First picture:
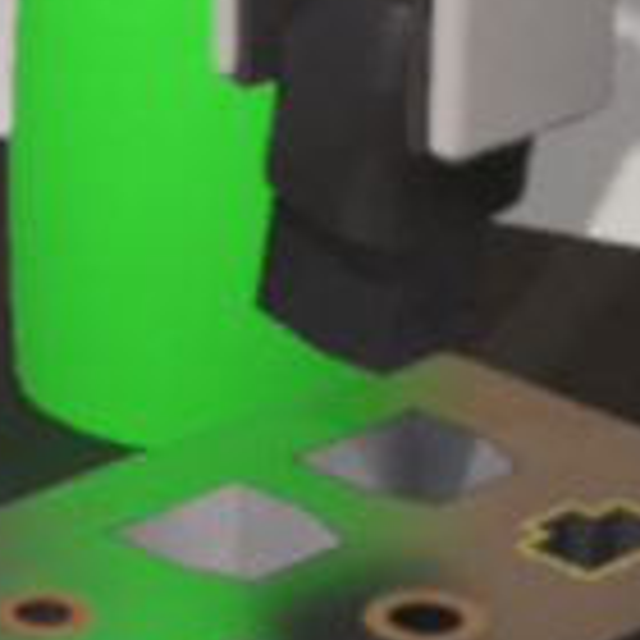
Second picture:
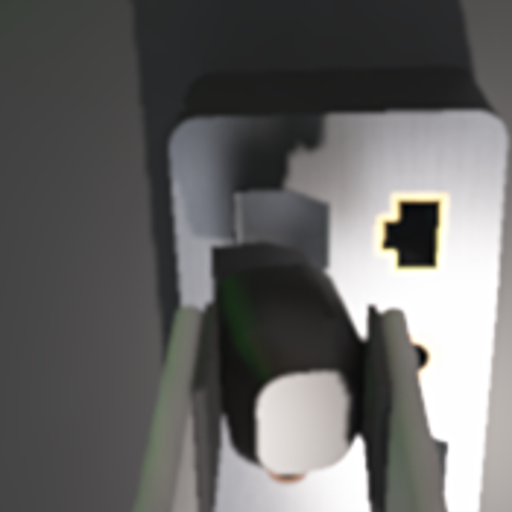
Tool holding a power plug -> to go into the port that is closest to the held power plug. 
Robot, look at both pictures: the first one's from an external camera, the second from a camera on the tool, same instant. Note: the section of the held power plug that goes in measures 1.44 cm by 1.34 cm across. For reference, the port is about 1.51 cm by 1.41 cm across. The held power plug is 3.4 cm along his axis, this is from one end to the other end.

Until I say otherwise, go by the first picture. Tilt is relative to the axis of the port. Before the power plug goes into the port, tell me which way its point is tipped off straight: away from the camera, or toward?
Away
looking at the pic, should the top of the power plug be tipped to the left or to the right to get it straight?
left
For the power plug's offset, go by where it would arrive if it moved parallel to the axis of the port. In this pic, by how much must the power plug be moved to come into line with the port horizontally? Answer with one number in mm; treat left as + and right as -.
-4.2 mm
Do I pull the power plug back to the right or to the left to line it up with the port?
right
